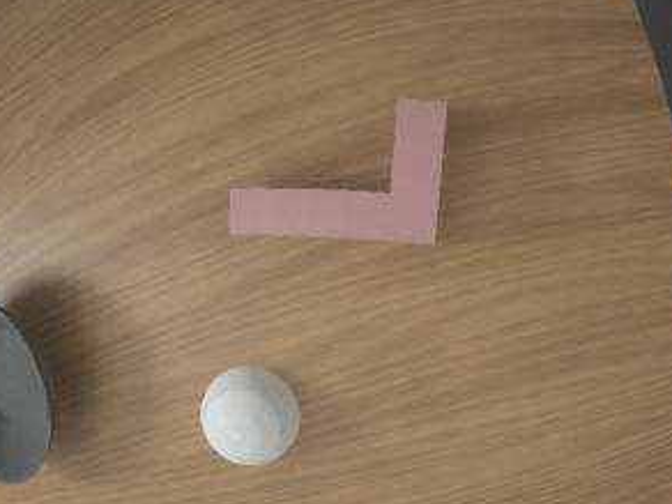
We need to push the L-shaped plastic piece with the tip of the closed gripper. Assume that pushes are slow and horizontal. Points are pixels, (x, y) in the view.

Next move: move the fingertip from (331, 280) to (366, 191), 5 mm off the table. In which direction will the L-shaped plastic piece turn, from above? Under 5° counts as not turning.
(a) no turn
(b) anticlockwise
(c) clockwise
a
